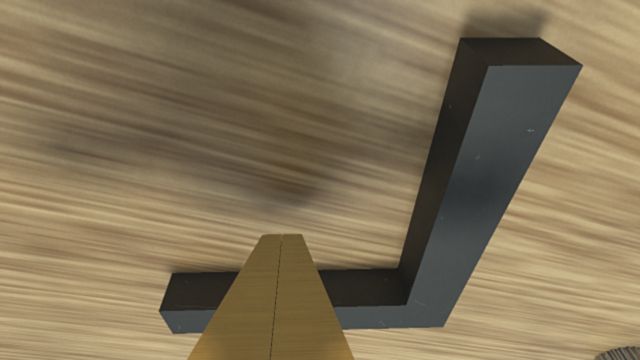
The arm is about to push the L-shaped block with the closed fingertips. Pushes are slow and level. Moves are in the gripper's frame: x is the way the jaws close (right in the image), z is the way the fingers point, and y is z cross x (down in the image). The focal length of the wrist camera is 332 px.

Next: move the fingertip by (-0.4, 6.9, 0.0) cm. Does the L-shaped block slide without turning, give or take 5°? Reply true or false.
false

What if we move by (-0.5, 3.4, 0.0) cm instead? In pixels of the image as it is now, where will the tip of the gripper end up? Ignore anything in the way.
(275, 293)
